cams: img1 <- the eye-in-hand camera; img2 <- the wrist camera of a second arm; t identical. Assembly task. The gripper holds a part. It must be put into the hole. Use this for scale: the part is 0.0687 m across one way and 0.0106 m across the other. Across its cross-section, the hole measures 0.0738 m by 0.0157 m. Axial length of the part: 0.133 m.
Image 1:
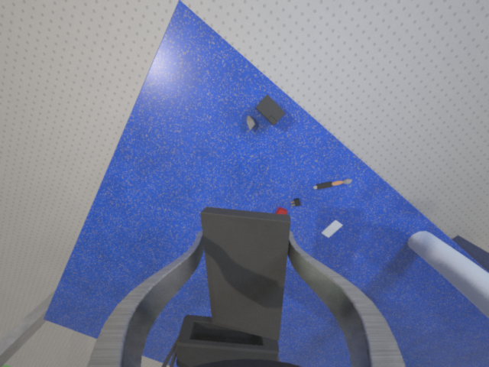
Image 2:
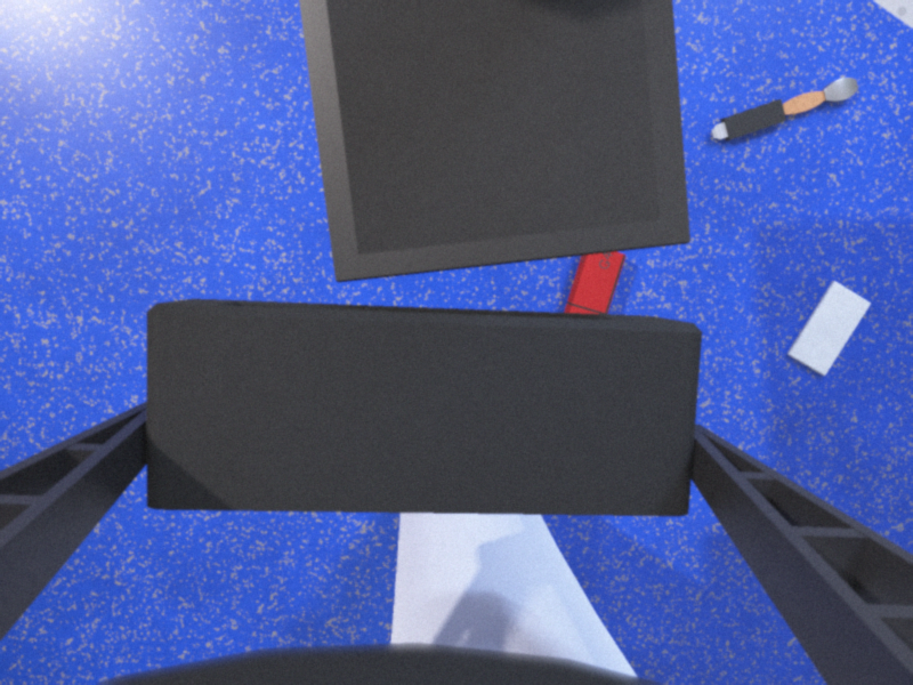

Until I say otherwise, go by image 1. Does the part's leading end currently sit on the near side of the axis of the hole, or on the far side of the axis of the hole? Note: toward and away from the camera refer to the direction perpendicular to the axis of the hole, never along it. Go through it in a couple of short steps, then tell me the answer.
Image 1: tip at (245, 326), hole at (227, 332)
Image 2: tip at (508, 263), hole at (420, 310)
Let g be the gap along the axis, d the offset away from image 1's camera, and s the offset to the right in image 1
s ≈ 16.7 mm
In image 1 it looks 7.8 mm out along the axis: 0.48 g + 0.87 d - 0.06 s = 7.8
In image 2 it looks 10.0 mm out along the axis: 1.0 g + 0.05 d - 0.01 s = 10.0
Solving: g = 9.9 mm, d = 4.6 mm
So: far side
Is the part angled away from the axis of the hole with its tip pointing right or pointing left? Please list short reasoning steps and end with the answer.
Tip at (245, 326)
50 mm back along its center line: (245, 291)
If it were straight, that would be at (253, 291)
The difference has a component of 8.1 px left
At about 1.08 px/mm, that's 8.1 / 1.08 = 7.5 mm
Its back end leans asin(7.5 / 50) = 9° that way, so its tip points right
So: right
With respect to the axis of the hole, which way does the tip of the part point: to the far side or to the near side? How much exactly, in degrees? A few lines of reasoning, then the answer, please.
Tip at (245, 326)
50 mm back along its center line: (245, 291)
If it were straight, that would be at (253, 291)
The difference has a component of 1.5 px to the near side
At about 0.98 px/mm, that's 1.5 / 0.98 = 1.5 mm
Its back end leans asin(1.5 / 50) = 2° that way, so its tip points to the far side
So: 2° to the far side
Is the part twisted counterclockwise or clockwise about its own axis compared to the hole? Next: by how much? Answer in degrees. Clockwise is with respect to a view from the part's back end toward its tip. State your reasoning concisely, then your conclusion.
Across its tip, its midline runs from (214, 319) to (278, 334)
Matched to the hole, that would run from (212, 326) to (278, 326)
So it's rolled about 12° clockwise
So: 12° clockwise
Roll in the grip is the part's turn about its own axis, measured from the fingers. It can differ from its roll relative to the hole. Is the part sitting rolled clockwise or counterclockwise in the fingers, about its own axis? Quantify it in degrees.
12° clockwise
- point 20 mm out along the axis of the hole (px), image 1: (229, 320)
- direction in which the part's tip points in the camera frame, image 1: [0.01, 0.94, 0.34]
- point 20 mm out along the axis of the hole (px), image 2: (424, 207)
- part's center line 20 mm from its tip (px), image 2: (498, 162)
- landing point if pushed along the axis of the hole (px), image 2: (506, 313)
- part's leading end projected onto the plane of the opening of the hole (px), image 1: (244, 332)
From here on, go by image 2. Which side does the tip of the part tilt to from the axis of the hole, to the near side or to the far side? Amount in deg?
1° to the far side
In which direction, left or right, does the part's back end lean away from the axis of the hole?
left
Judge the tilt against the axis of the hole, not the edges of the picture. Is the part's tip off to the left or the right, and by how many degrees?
The right, 9°
